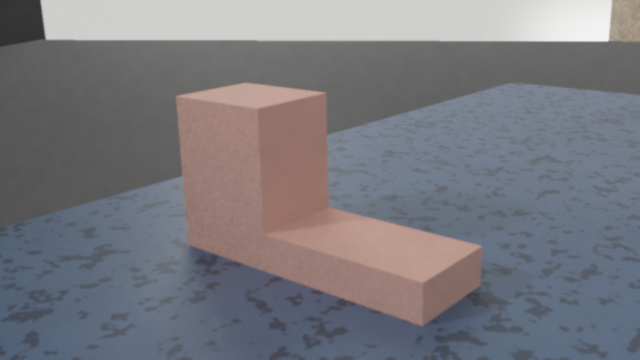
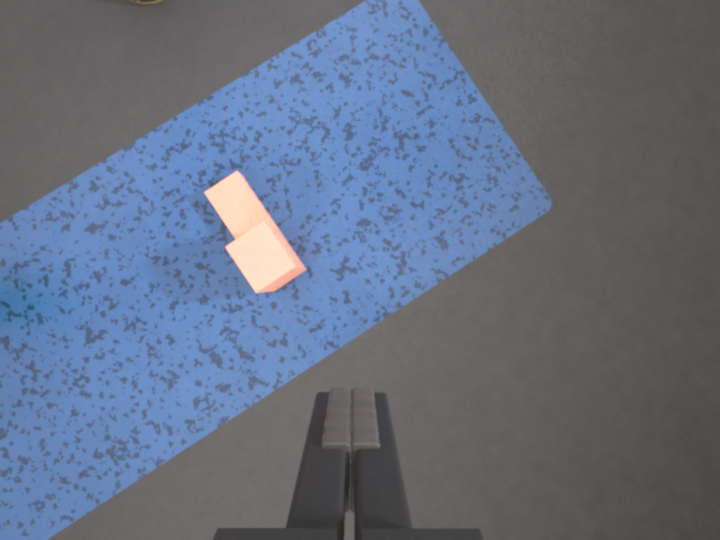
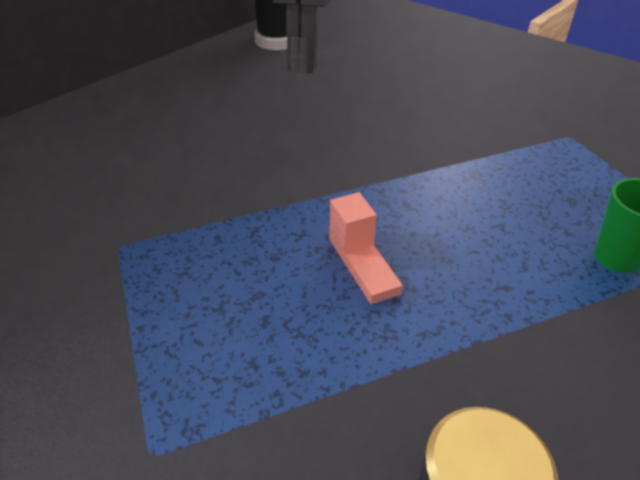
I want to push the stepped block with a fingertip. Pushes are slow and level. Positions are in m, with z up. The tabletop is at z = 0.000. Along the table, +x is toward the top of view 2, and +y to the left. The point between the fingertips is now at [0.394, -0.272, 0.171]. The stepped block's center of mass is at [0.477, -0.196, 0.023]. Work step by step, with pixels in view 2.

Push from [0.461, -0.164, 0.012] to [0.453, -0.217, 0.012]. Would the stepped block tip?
Center of mass: [262, 246]
Path: [229, 265] to [289, 274]
The push is 0.012 m up, and the edge of the base is 0.020 m past the center of mass.
Tipping takes table friction over about 1.7, and most tables have less.
Answer: No
